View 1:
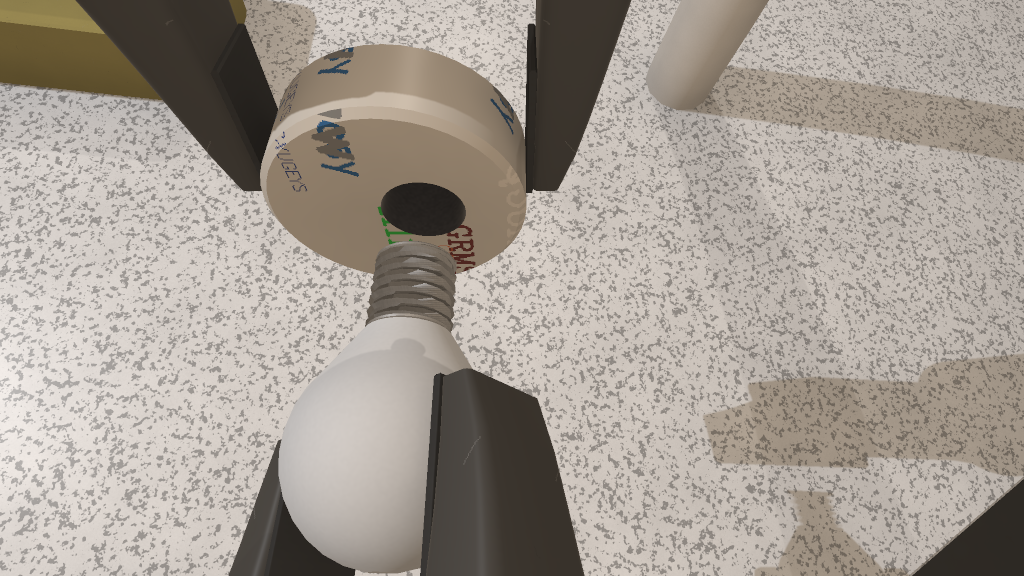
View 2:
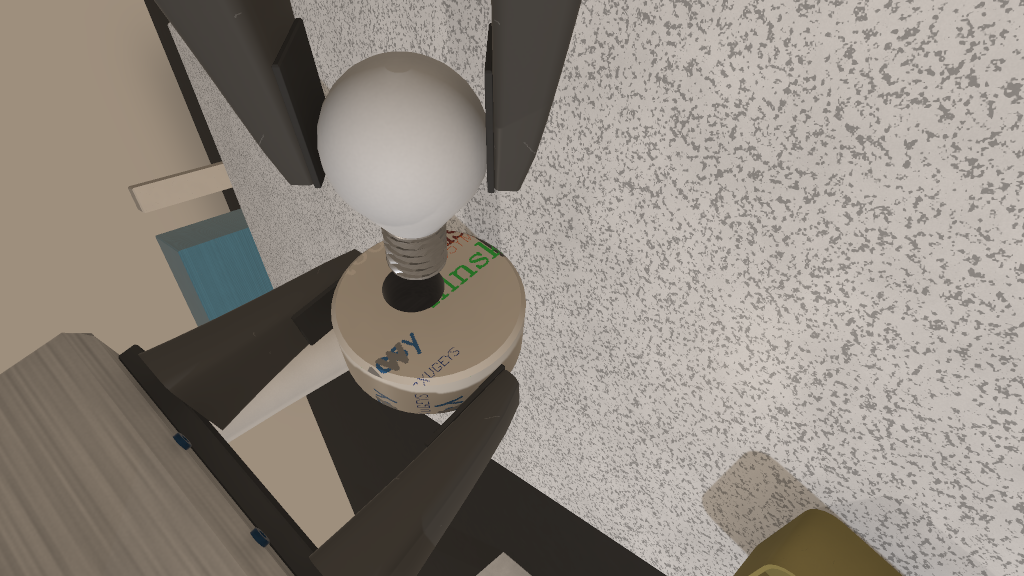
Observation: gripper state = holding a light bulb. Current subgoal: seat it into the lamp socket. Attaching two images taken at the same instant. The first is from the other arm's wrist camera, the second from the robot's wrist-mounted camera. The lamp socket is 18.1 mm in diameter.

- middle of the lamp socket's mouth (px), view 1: (423, 211)
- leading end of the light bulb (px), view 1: (416, 261)
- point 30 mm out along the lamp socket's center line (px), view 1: (410, 337)
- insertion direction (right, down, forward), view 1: [0.00, -0.86, 0.52]
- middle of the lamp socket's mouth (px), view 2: (413, 287)
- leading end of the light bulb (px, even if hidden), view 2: (417, 258)
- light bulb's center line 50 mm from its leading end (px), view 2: (402, 98)
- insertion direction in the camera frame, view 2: [-0.04, 0.61, 0.79]
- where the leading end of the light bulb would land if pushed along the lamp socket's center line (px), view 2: (420, 284)
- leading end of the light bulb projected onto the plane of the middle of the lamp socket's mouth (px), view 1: (421, 217)
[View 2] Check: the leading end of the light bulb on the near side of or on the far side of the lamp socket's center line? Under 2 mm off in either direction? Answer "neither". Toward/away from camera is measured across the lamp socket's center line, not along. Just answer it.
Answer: neither
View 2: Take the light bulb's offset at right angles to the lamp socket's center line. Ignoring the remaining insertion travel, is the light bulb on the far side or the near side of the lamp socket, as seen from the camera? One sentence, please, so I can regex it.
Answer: It is on the far side.
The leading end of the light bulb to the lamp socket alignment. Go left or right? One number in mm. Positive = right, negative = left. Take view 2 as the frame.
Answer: -2.3
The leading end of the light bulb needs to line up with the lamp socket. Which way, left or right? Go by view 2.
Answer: left
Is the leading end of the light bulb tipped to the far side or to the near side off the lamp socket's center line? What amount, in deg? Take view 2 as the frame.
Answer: 0°
